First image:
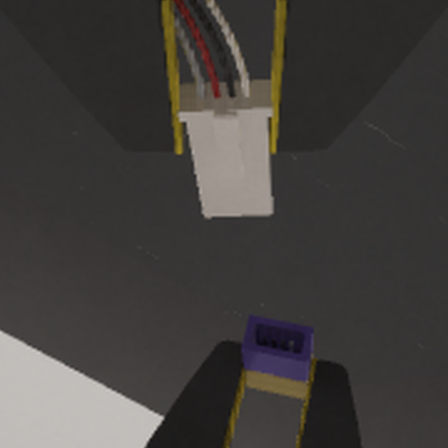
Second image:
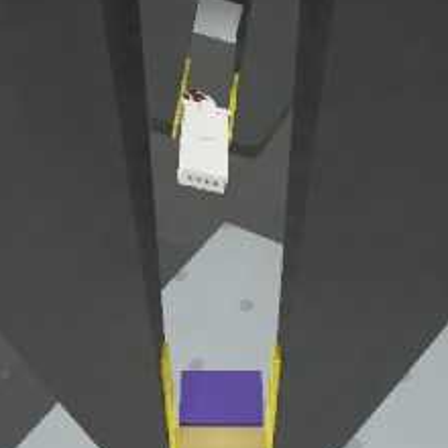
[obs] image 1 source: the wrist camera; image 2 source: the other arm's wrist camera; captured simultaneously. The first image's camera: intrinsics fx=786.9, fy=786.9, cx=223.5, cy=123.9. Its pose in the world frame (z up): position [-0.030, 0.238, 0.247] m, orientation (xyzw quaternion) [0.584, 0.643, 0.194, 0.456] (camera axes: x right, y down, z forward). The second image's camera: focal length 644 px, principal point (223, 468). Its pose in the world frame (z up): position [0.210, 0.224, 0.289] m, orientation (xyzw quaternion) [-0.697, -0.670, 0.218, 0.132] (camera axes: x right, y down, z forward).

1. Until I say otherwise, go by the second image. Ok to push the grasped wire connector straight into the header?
Not yet. Turn the grasped wire connector 14° clockwise, as seen from its rear end. Shift the grasped wire connector 0.45 cm to the right and 0.28 cm further from the camera. Then push it straight in.
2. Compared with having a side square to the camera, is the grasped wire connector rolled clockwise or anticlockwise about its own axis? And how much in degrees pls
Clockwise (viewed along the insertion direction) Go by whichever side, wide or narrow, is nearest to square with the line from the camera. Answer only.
Anticlockwise, 11°
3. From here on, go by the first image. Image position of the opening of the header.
(277, 338)
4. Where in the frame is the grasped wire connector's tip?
(238, 205)
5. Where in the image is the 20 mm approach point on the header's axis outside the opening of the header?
(275, 297)
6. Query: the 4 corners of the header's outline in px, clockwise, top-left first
(254, 322), (305, 332), (301, 354), (249, 343)
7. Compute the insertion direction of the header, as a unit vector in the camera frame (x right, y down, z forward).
[0.08, 0.62, 0.78]
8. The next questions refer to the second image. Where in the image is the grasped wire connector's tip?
(202, 180)
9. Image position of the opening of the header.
(221, 384)
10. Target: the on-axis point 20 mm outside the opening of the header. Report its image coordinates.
(221, 307)
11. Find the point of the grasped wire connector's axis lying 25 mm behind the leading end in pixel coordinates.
(204, 119)
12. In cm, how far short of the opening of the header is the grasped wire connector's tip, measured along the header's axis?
5.76 cm
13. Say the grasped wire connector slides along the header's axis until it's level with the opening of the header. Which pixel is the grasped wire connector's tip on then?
(197, 374)
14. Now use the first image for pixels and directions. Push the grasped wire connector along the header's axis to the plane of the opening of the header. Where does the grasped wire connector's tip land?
(255, 346)
